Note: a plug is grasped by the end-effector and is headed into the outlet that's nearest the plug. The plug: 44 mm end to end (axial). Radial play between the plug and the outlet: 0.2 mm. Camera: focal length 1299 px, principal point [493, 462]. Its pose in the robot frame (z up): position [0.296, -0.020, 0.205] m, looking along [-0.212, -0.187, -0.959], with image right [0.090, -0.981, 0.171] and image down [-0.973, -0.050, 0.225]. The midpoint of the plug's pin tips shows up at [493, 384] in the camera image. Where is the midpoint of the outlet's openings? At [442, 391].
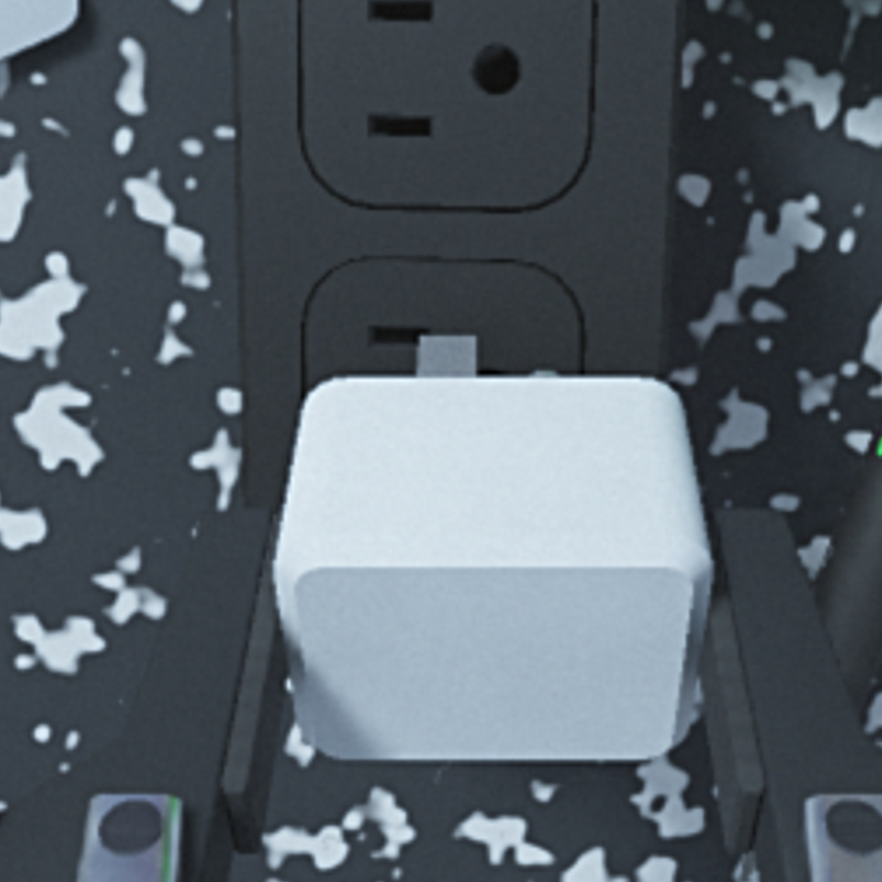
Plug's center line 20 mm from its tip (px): [493, 498]
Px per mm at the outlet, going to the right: 8.3
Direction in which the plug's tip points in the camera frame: [0.00, -0.64, 0.77]
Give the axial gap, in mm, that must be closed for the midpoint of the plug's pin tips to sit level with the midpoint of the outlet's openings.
Unclear from nearly end-on: roughly 2 to 19 mm. A look from the side would help.
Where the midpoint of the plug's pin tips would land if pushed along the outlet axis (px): [495, 378]
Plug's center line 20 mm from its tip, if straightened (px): [484, 417]
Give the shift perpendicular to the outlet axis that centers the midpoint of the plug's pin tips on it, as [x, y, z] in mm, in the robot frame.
[-2.2, 6.1, -1.4]
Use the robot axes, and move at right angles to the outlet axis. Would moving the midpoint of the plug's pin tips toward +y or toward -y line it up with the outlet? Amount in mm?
6.1 mm +y
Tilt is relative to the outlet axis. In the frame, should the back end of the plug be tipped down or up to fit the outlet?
up
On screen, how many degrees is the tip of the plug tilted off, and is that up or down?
27°, up
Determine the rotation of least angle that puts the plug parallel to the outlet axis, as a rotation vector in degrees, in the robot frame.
[-5, 26, -6]
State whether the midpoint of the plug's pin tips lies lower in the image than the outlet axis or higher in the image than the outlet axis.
Higher
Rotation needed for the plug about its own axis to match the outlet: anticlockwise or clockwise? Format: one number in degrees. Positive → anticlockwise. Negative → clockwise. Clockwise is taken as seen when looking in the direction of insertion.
-1
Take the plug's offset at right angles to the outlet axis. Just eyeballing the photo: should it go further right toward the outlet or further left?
It should go further left.
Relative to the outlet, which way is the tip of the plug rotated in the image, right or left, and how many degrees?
Left, 2 degrees
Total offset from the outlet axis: 6.6 mm
